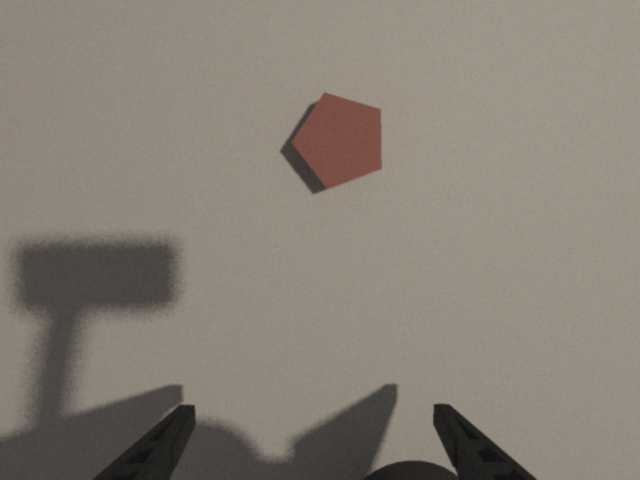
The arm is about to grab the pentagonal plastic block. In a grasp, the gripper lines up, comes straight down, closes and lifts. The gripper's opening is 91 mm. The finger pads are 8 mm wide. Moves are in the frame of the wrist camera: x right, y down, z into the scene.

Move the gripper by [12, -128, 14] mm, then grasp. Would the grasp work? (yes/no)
no

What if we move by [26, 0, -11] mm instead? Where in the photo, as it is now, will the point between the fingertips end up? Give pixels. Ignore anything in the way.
[387, 425]

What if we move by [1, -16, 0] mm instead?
[317, 371]

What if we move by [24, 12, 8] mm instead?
[375, 437]

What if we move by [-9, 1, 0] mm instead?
[291, 415]

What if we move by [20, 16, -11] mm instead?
[368, 468]

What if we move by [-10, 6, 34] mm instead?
[294, 398]

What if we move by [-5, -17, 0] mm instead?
[302, 369]
